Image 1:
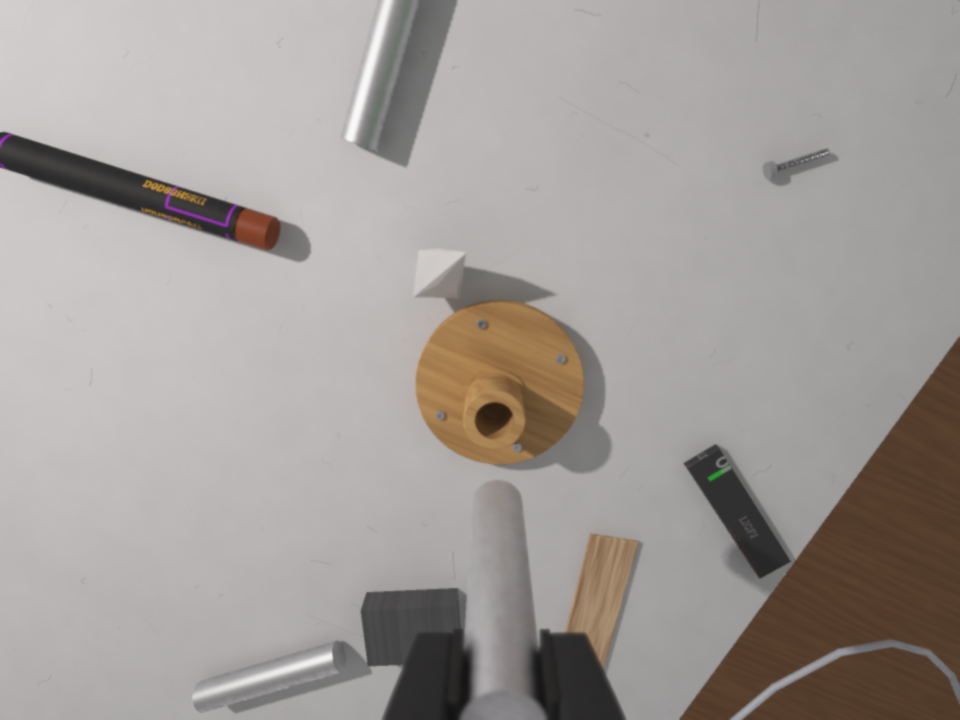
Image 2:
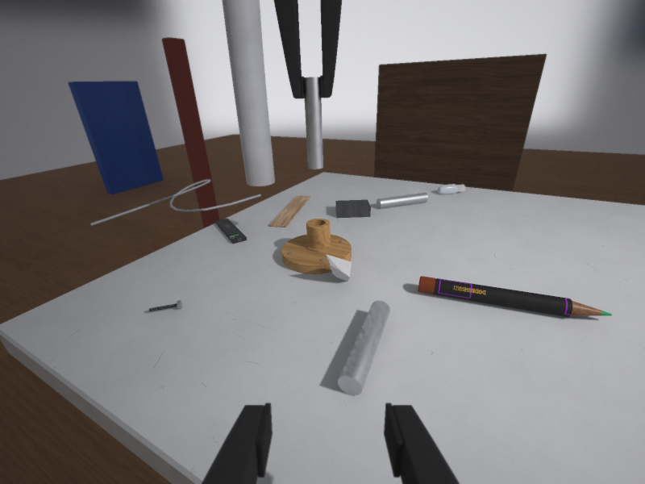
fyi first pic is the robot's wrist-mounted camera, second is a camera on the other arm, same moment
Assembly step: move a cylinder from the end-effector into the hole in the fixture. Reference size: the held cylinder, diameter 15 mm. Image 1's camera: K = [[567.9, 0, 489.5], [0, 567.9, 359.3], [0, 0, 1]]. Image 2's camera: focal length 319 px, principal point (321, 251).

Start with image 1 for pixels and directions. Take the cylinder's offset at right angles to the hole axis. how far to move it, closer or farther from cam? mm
closer, 4.8 mm
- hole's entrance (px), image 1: (494, 420)
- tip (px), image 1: (497, 502)
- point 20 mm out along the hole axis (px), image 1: (494, 440)
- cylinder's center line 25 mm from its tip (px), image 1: (498, 550)
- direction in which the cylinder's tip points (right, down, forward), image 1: [0.00, -0.26, 0.97]
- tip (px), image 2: (315, 167)
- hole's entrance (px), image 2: (318, 222)
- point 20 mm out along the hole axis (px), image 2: (317, 204)
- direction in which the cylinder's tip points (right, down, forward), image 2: [0.03, 0.88, 0.46]
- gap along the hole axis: 5.58 cm
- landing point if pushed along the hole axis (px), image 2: (318, 220)
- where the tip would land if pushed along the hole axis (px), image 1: (495, 432)
